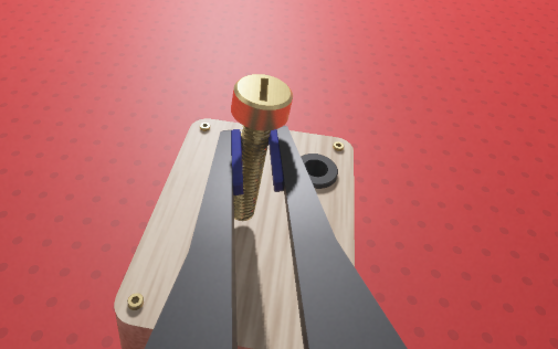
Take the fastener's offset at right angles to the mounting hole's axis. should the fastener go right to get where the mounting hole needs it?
yes
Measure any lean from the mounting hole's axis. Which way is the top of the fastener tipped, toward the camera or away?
away
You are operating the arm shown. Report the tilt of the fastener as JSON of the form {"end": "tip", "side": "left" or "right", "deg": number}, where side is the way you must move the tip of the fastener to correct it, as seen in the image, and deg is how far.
{"end": "tip", "side": "right", "deg": 5}
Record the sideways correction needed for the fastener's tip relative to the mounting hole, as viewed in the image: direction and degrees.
Right, 5°
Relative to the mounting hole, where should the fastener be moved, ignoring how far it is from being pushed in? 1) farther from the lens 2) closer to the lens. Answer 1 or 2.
1
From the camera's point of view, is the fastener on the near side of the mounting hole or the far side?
The near side.
